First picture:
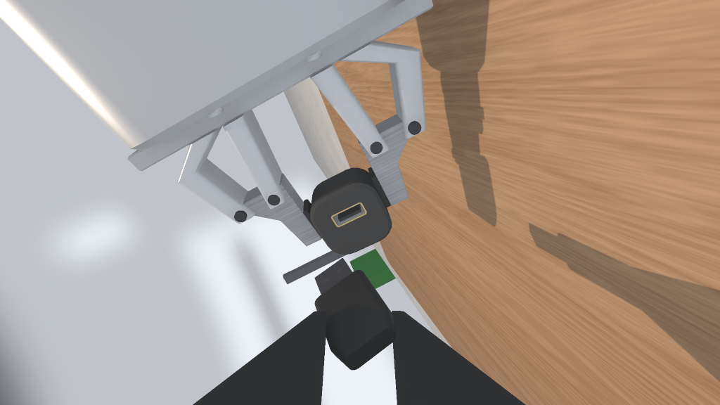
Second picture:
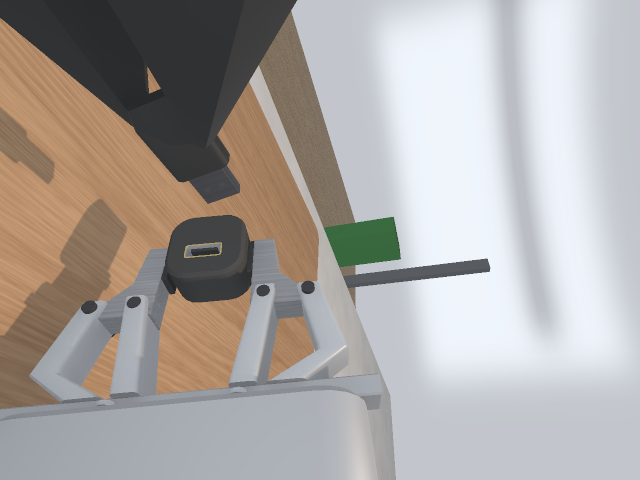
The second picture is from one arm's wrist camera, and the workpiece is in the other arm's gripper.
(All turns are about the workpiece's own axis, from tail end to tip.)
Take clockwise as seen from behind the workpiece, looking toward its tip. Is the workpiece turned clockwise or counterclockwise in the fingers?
counterclockwise
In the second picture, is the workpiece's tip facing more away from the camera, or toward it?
away
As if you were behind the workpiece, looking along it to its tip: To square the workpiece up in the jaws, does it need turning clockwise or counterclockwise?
clockwise
